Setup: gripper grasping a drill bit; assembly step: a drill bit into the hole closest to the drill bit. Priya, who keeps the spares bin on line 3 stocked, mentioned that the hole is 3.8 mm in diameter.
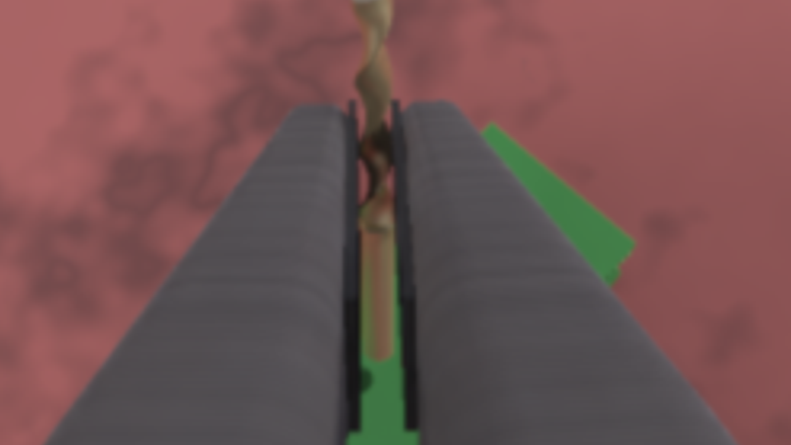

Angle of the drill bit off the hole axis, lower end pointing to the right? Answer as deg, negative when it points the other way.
-1

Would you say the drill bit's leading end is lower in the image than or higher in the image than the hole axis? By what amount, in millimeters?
1 mm higher

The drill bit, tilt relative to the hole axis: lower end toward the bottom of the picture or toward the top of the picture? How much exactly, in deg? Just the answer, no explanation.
21 degrees down

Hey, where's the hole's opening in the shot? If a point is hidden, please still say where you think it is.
(358, 379)

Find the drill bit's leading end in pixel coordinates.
(378, 350)

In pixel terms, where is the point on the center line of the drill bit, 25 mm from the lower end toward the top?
(375, 211)

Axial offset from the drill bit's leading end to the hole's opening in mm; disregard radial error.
Hard to tell when looking along the axis: about 12 to 29 mm. A look from the side would settle it.

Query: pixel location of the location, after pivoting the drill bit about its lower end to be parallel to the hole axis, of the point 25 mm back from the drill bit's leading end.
(369, 293)

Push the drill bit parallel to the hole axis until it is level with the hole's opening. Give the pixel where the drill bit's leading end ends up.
(382, 374)
